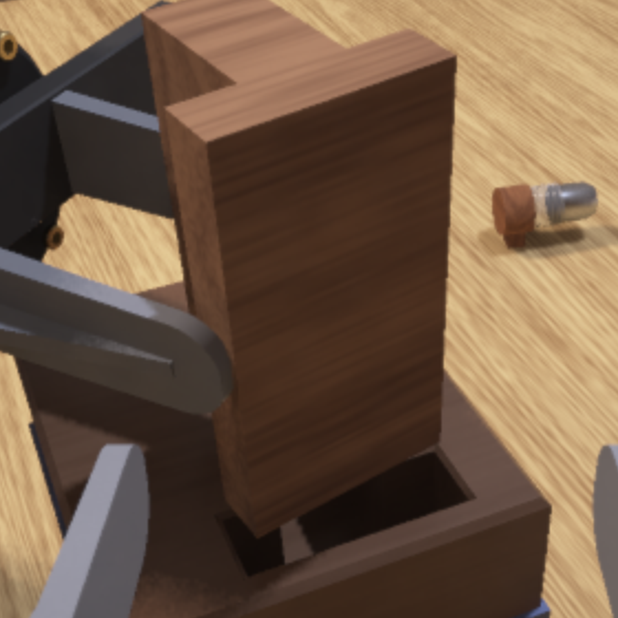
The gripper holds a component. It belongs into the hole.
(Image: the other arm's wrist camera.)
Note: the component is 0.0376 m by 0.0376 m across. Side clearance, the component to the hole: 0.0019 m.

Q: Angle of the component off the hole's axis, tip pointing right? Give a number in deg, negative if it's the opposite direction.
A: -1

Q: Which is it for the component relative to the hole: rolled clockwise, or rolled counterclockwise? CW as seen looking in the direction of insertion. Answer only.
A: Counterclockwise

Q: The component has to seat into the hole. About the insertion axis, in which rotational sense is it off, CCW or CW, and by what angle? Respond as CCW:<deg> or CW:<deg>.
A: CCW:12

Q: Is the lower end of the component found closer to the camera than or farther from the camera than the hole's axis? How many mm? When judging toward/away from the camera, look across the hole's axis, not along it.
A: 0.6 mm farther

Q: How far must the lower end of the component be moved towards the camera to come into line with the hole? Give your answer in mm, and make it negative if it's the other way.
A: 0.6

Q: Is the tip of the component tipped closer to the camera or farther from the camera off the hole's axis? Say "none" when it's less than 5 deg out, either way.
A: none

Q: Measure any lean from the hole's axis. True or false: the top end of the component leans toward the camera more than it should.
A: True

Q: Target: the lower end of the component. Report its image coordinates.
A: [293, 425]

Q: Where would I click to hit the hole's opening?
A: [317, 458]

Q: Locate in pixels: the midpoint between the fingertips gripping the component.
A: [302, 295]

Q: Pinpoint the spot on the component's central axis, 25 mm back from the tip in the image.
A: [283, 315]

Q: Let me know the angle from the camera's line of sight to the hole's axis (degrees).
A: 47

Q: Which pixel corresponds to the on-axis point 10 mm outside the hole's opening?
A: [314, 417]

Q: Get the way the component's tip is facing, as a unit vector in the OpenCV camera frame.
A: [0.01, 0.73, 0.69]

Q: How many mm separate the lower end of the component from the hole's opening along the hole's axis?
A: 7.9 mm

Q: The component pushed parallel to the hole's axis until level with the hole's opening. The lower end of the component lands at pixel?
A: [296, 457]
